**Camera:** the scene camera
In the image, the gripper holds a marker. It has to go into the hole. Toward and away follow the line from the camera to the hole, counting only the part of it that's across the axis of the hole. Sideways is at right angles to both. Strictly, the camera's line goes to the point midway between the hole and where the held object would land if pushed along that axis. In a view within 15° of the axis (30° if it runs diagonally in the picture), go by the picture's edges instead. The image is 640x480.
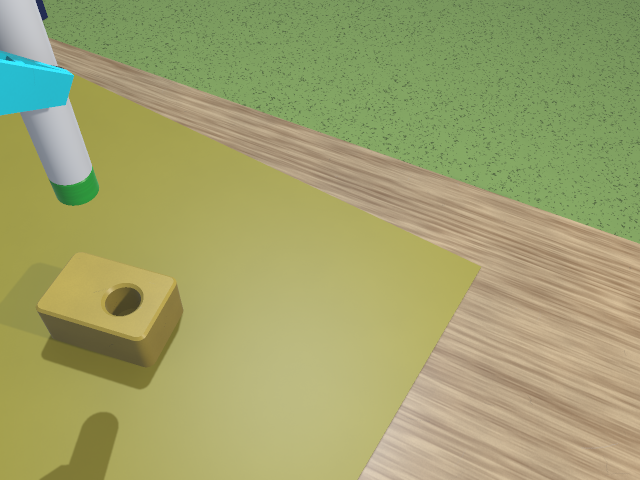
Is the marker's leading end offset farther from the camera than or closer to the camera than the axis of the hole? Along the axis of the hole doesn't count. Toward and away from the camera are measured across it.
Closer
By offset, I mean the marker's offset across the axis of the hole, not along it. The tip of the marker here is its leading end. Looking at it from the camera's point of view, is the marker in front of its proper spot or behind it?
front
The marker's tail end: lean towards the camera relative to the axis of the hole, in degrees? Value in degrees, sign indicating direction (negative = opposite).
2.1
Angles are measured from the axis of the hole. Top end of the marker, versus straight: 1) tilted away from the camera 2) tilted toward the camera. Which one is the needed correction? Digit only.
1
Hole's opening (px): (122, 299)
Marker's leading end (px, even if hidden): (78, 191)
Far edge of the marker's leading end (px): (73, 180)
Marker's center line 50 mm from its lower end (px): (40, 94)
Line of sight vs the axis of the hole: 37.8 degrees
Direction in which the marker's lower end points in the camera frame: [-0.05, 0.62, 0.78]
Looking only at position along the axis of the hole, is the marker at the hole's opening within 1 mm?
No
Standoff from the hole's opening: 83.2 mm
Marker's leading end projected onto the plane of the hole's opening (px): (121, 305)
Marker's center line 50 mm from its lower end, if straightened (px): (39, 91)
